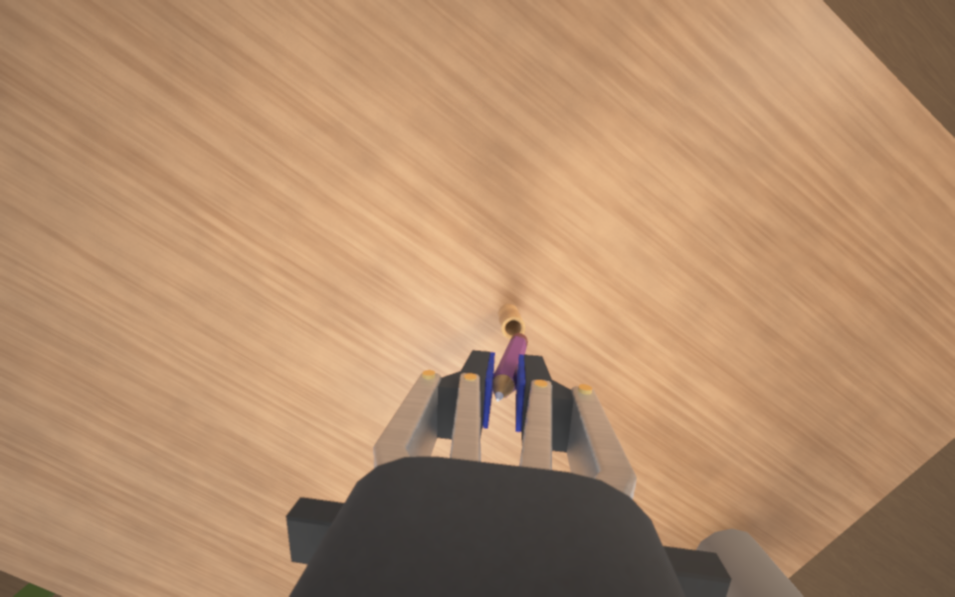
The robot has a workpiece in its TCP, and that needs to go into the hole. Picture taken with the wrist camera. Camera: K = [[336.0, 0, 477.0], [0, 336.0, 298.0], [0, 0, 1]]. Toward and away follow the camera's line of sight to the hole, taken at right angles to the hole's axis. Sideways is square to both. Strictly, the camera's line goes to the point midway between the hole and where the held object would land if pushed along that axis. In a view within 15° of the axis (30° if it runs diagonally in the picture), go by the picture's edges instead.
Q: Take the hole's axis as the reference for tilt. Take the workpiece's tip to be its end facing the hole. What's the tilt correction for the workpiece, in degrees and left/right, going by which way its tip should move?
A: 10.1° left
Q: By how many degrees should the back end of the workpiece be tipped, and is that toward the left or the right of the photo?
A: 10.1°, toward the right.
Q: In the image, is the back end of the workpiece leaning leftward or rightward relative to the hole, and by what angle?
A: Leftward, 10.1°
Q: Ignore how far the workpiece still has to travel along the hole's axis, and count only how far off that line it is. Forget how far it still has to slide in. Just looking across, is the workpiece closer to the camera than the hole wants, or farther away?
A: farther away
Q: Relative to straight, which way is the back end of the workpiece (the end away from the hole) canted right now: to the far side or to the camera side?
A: Camera side
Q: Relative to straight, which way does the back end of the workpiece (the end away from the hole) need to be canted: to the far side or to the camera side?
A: Far side
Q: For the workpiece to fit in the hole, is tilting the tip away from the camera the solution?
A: No
